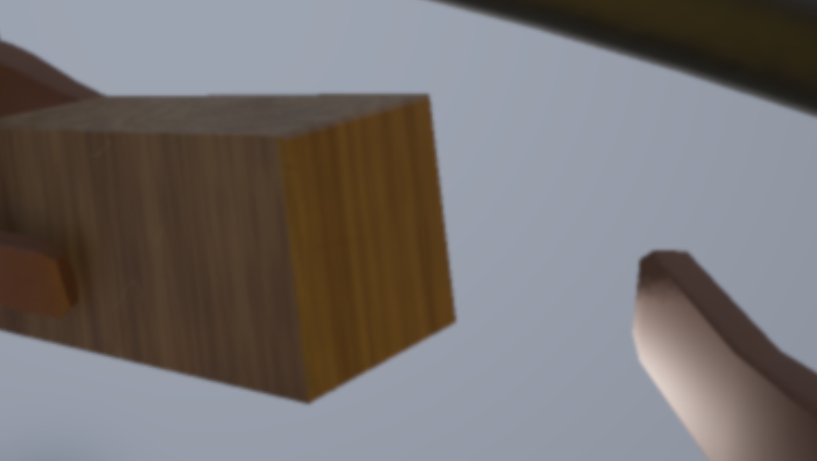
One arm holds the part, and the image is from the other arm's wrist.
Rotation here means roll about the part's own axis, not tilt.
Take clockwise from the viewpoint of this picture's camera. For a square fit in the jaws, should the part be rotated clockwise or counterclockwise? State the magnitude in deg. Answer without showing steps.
Counterclockwise, 17°
